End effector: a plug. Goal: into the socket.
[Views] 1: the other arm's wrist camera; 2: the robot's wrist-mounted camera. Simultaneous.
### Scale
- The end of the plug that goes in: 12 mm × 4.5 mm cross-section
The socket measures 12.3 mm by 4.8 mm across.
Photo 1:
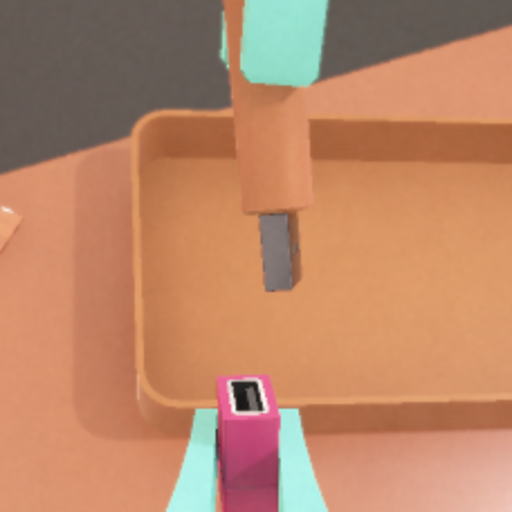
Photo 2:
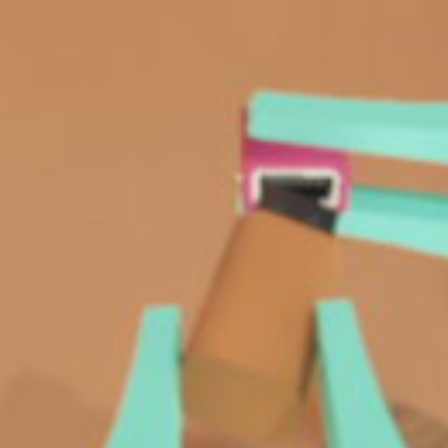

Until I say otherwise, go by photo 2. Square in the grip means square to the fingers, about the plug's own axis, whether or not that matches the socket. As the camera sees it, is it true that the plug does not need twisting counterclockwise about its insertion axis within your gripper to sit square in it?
No

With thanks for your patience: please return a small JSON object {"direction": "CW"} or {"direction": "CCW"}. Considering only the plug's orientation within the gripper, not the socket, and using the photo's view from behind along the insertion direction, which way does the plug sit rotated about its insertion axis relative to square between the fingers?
{"direction": "CW"}
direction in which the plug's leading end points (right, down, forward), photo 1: [0.09, 0.95, 0.29]
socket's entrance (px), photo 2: (295, 188)
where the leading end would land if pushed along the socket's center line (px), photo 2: (291, 152)
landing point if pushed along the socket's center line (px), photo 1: (281, 392)

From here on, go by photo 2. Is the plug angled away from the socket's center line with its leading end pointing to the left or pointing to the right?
right

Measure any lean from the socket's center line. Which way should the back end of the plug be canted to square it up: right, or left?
It should be canted right.
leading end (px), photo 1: (284, 285)
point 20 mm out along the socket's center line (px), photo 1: (247, 286)
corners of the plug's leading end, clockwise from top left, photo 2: (263, 179), (341, 209), (331, 233), (254, 204)
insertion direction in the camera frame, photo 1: [0.00, 0.88, 0.47]

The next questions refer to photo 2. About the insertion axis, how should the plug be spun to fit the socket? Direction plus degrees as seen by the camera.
CCW 16°

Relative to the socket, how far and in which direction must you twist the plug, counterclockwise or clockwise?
Twist it 16° counterclockwise.
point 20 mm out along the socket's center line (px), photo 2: (302, 246)

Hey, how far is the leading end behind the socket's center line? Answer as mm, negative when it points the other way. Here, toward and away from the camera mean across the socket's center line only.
-6

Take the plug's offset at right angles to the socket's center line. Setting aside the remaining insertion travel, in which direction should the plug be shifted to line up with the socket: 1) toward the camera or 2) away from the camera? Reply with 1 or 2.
2
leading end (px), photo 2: (297, 206)
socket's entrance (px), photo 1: (247, 396)

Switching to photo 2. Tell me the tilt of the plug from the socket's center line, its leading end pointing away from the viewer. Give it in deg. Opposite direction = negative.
-2

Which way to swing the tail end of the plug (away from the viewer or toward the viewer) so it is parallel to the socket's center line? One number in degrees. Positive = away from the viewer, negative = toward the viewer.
-2
